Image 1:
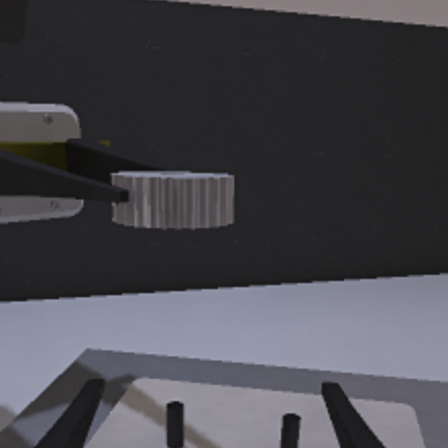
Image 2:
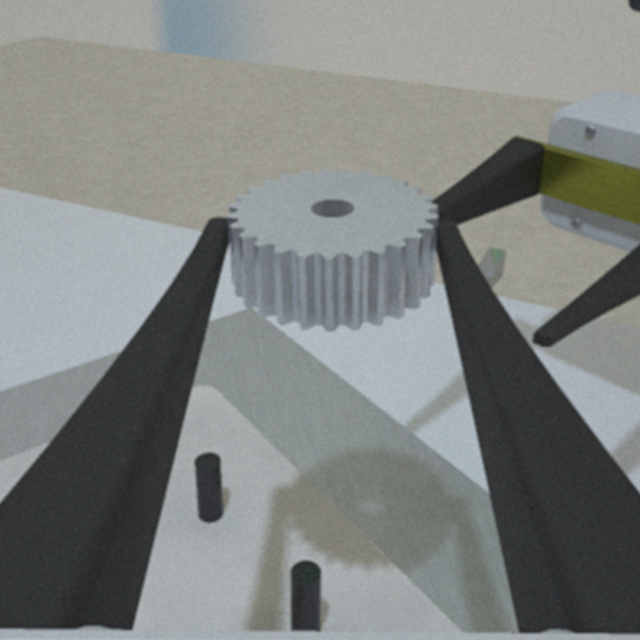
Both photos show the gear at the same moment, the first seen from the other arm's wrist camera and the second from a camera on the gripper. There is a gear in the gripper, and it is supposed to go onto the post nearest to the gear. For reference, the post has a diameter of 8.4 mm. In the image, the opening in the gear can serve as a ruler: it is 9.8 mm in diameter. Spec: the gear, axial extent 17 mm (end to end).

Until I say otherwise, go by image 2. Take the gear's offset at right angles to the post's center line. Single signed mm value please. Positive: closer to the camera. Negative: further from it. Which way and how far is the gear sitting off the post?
-6.5
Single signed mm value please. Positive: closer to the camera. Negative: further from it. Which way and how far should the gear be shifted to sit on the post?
6.5
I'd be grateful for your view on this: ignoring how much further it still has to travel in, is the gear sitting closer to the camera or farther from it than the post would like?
farther
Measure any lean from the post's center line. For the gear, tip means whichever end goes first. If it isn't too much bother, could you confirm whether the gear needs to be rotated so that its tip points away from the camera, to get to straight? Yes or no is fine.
No
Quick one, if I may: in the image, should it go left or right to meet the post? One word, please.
left
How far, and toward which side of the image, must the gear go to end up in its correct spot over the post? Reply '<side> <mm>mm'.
left 6.3mm
